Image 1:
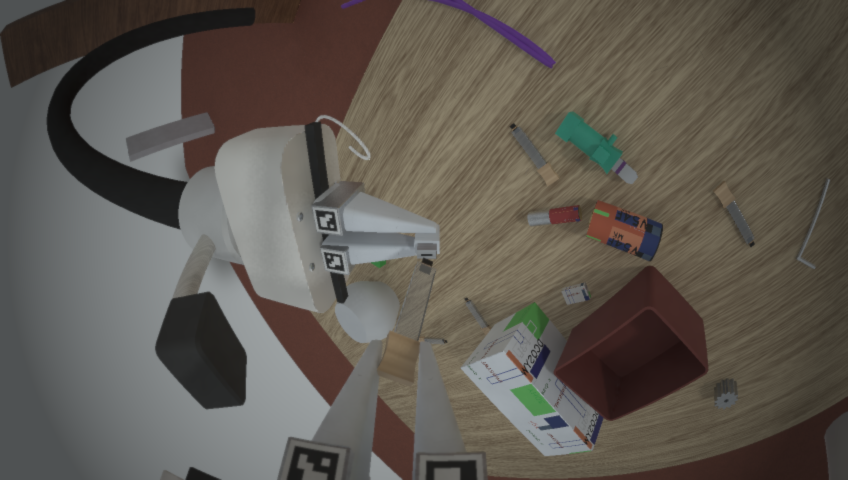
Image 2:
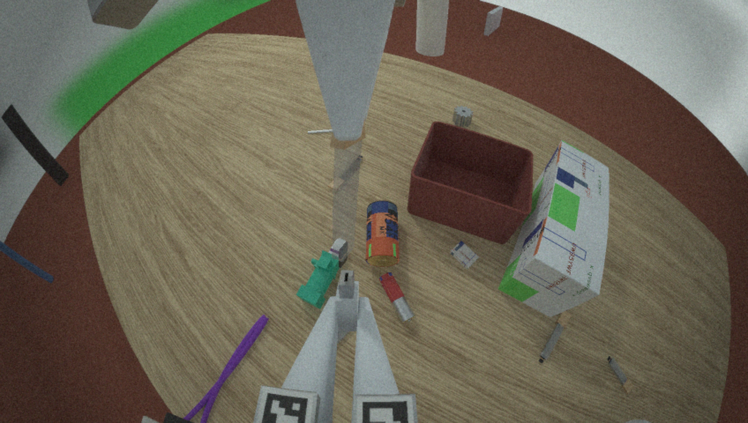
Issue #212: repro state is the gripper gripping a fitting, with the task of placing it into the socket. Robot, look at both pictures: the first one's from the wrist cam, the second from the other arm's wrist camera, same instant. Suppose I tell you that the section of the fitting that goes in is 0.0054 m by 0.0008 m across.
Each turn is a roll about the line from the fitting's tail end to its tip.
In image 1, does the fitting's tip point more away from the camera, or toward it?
away

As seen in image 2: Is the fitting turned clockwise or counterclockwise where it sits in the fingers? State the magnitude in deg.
clockwise, 21°

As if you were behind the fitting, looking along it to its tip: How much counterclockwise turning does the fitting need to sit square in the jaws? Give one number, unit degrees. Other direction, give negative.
21

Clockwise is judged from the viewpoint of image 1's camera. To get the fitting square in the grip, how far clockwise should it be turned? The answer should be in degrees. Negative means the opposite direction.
-21

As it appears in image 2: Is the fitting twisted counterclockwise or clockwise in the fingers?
clockwise
